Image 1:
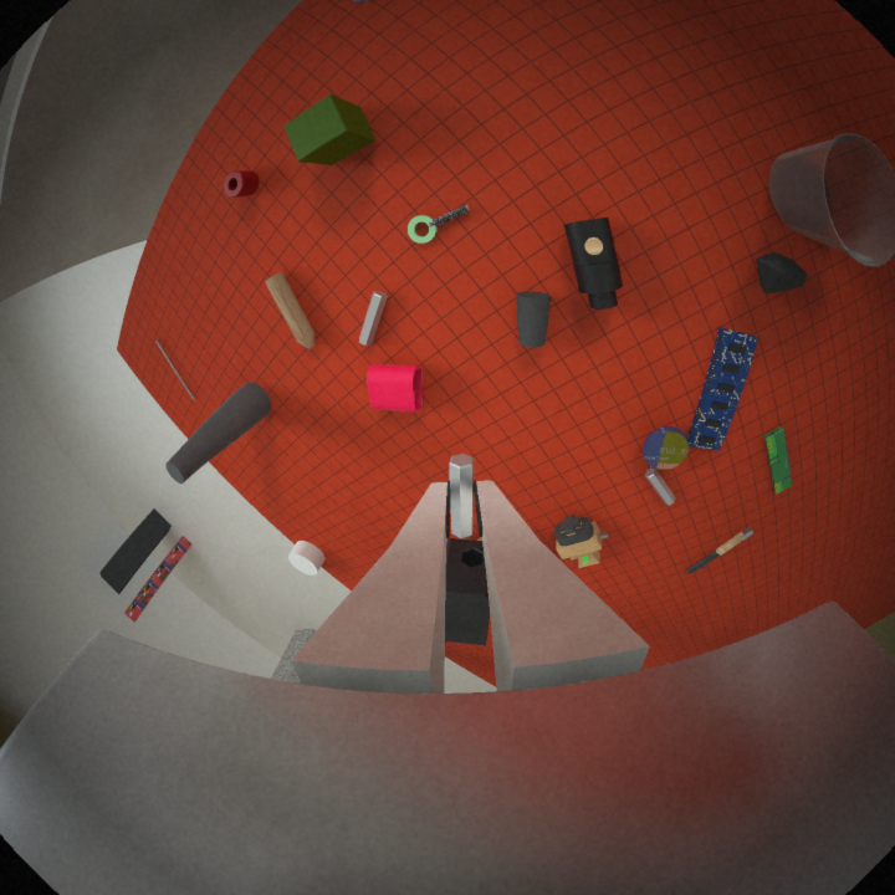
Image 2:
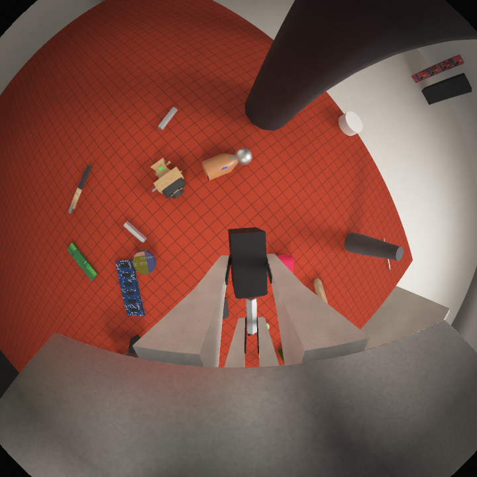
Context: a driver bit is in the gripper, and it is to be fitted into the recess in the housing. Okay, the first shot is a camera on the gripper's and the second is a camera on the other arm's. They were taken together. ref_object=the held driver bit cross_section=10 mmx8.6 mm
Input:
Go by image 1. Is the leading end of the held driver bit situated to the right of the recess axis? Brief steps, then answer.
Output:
Tip at (462, 531), recess at (472, 557)
Gap along the axis ≈ 11.7 mm
Pushed straight in, it lands at (463, 548)
Its miss has a component of 9.5 px to the left
Scale that way ≈ 2.23 px/mm
Offset = 9.5 / 2.23 = 4.3 mm
So: No

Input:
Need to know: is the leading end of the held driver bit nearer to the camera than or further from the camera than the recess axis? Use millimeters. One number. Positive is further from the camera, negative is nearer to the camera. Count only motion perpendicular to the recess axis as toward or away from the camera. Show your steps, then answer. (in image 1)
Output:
Image 1: tip at (462, 531), recess at (472, 557)
Image 2: tip at (250, 297), recess at (245, 287)
Let g be the gap along the axis, d the offset away from image 1's camera, and s the offset to the right in image 1
s ≈ -4.2 mm
In image 1 it looks 11.4 mm out along the axis: 0.61 g + 0.79 d + 0.02 s = 11.4
In image 2 it looks 8.7 mm out along the axis: 0.92 g - 0.39 d - 0.01 s = 8.7
Solving: g = 11.7 mm, d = 5.5 mm
So: 5.5

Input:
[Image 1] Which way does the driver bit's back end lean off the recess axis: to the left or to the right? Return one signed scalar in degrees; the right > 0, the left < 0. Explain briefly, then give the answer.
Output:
Tip at (462, 531)
30 mm back along its center line: (461, 475)
If it were straight, that would be at (460, 477)
The difference has a component of 1.3 px to the right
At about 2.64 px/mm, that's 1.3 / 2.64 = 0.5 mm
Its back end leans asin(0.5 / 30) = 1° that way, so its tip points to the left
So: 1

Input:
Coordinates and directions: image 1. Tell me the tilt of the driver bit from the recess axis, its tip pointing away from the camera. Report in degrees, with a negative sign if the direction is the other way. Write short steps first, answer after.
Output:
If it were straight, the driver bit would be seen about 42° from end-on
It's seen about 45° from end-on
Its back end leans 45 - 42 = 3° further from the camera, so its tip points nearer to the camera
So: -3
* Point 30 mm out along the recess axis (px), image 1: (472, 510)
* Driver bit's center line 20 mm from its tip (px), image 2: (251, 316)
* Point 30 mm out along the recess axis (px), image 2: (246, 319)
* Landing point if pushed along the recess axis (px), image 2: (250, 284)

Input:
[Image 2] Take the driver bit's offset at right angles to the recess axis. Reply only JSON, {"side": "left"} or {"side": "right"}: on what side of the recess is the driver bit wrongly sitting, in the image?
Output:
{"side": "right"}

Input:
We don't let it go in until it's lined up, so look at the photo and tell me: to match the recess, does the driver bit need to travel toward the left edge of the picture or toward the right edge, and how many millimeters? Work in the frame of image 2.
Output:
Toward the left edge, 4.3 mm
